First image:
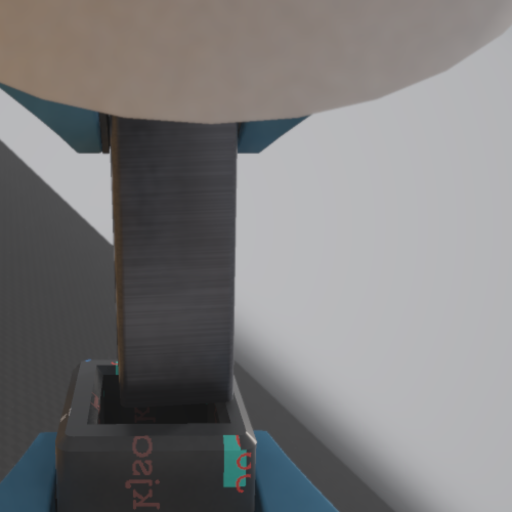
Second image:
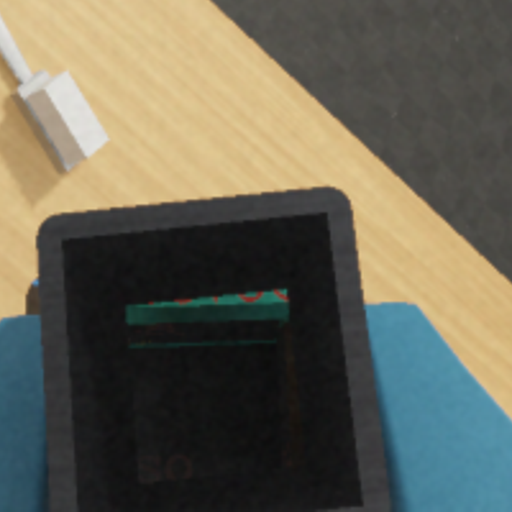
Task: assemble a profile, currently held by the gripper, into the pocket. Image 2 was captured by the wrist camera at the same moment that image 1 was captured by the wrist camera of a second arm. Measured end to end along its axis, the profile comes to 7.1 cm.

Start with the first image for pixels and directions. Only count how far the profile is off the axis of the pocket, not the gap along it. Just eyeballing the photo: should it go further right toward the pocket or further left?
It should go further left.
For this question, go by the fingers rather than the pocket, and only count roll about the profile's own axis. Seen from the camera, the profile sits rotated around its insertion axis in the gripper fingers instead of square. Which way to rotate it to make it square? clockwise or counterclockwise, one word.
clockwise
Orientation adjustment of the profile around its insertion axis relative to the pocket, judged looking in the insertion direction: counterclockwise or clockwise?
clockwise
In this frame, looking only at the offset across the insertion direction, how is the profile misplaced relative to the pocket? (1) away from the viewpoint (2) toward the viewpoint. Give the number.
1
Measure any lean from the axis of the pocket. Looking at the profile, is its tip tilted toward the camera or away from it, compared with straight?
away
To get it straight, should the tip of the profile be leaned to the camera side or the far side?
Lean it 4.3° to the camera side.
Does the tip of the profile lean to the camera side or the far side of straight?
It leans to the far side, by 4.3°.
